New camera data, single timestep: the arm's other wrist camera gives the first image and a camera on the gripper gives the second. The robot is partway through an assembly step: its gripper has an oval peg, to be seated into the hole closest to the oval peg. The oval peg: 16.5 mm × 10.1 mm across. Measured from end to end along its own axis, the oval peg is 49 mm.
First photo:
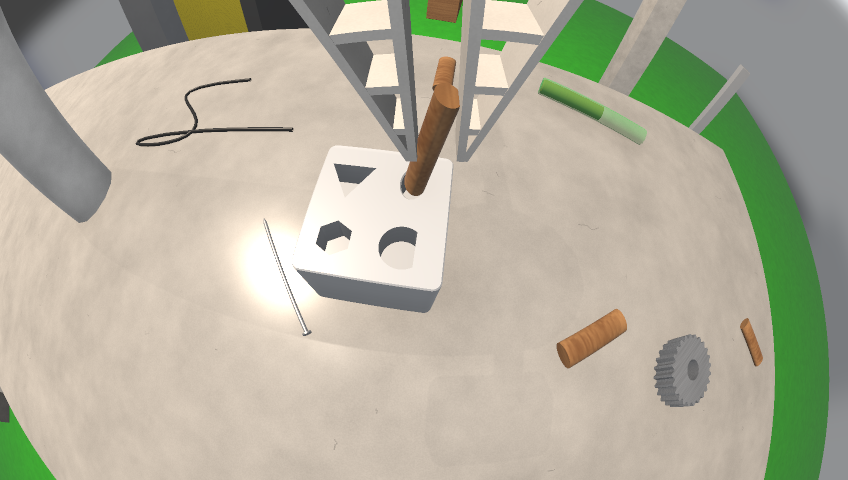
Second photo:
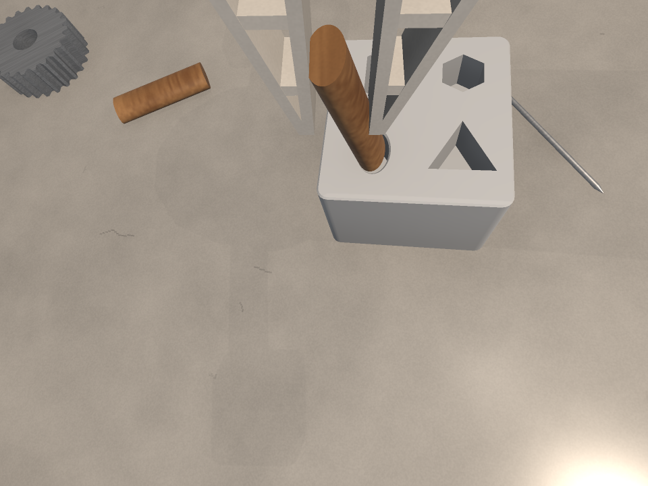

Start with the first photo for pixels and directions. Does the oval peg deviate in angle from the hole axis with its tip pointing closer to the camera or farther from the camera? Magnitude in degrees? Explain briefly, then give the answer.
If it were straight, the oval peg would be seen about 36° from end-on
It's seen about 42° from end-on
Its top leans 42 - 36 = 6° farther from the camera, so its tip points closer to the camera
Final answer: closer, 6 deg
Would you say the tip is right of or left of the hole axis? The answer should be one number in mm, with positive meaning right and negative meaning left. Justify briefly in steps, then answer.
Tip at [415, 182], hole at [412, 183]
Gap along the axis ≈ 1.3 mm
Pushed straight in, it lands at [414, 183]
Its miss has a component of 2.4 px right
Scale that way ≈ 2.16 px/mm
Offset = 2.4 / 2.16 = 1.1 mm
Final answer: +1.1
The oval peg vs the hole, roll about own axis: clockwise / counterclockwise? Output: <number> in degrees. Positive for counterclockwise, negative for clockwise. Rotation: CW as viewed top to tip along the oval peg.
+6
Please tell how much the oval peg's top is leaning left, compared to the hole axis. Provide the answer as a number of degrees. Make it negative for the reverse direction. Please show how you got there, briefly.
Tip at [415, 182]
30 mm back along its center line: [433, 133]
If it were straight, that would be at [419, 136]
The difference has a component of 13.6 px right
At about 2.61 px/mm, that's 13.6 / 2.61 = 5.2 mm
Its top leans asin(5.2 / 30) = 10° that way, so its tip points left
Final answer: -10
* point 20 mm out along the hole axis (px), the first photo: [414, 155]
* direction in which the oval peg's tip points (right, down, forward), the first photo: [-0.26, 0.48, 0.84]
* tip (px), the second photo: [370, 149]
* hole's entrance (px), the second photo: [373, 150]
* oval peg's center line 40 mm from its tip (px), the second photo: [336, 78]
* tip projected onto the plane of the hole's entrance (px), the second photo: [370, 151]
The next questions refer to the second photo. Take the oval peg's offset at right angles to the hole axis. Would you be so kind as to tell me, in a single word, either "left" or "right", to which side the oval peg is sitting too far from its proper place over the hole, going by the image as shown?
left
